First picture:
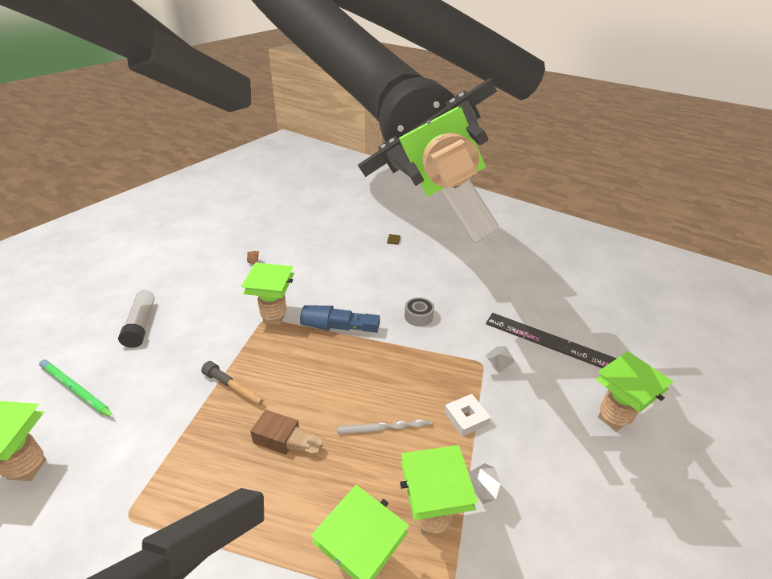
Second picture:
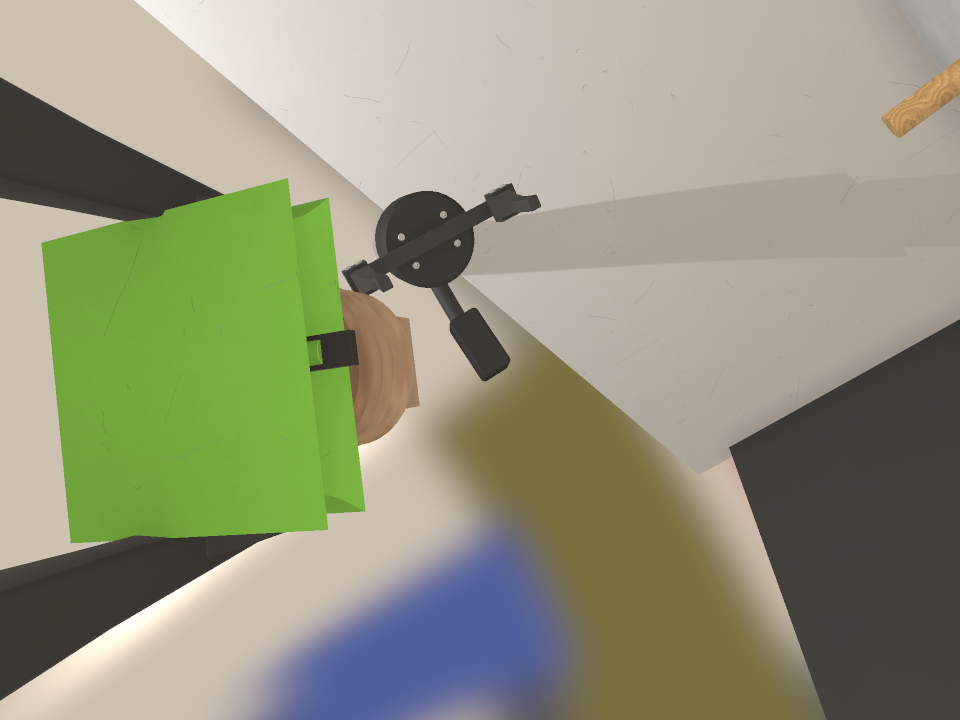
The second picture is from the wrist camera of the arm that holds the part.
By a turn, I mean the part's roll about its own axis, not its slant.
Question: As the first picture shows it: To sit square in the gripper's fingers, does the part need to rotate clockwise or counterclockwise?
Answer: counterclockwise
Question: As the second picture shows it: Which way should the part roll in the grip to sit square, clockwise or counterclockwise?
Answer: clockwise
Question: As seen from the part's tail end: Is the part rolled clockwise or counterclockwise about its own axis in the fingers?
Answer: counterclockwise
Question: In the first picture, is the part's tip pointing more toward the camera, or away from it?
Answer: toward
